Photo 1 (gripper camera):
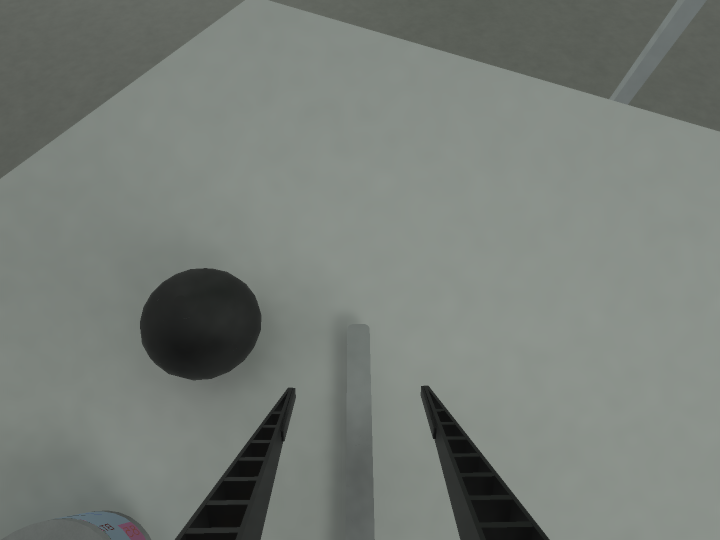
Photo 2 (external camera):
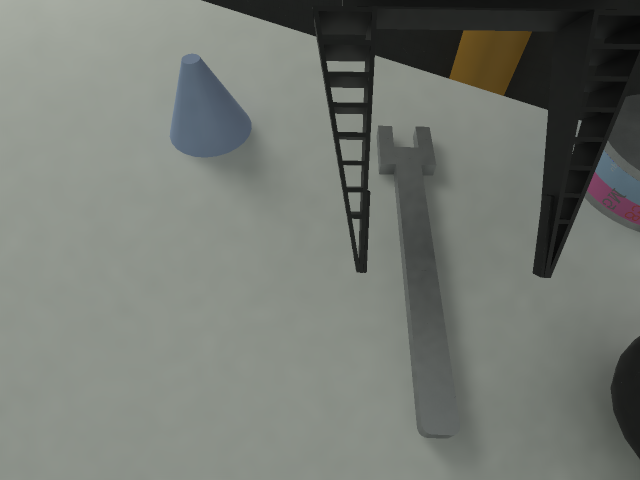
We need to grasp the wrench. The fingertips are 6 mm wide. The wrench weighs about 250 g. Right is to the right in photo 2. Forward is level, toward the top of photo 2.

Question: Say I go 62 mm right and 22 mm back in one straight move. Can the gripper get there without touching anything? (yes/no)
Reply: no
